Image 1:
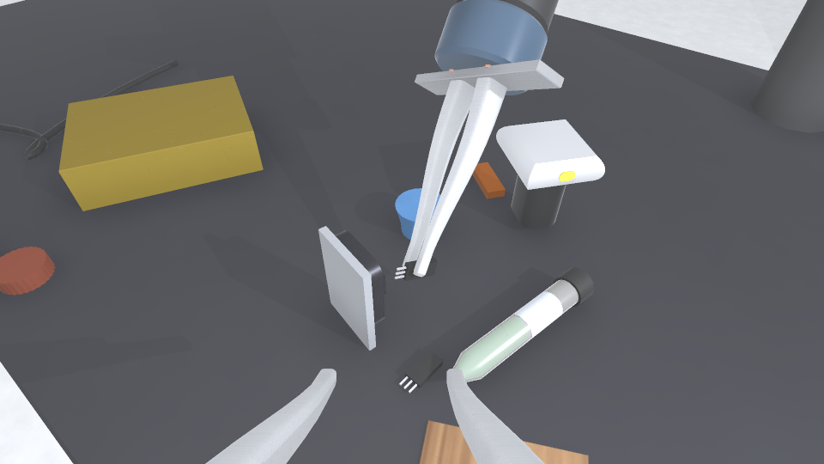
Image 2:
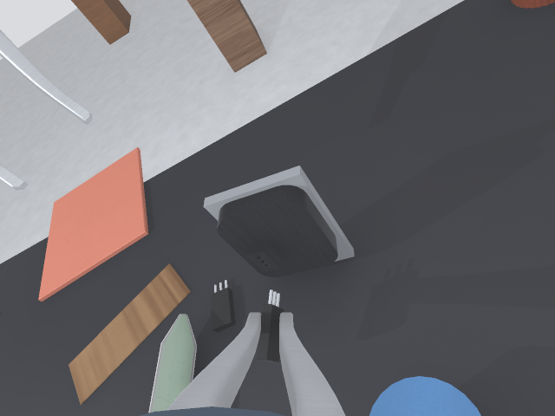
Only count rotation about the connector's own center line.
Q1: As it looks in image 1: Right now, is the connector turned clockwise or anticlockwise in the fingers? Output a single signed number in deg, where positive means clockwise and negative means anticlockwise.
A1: +24.3
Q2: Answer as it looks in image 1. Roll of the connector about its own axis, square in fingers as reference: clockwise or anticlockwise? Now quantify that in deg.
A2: 24.3° clockwise
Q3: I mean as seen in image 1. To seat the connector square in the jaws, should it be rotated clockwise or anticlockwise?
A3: Anticlockwise
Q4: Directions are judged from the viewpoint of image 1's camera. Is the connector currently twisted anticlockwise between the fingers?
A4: No
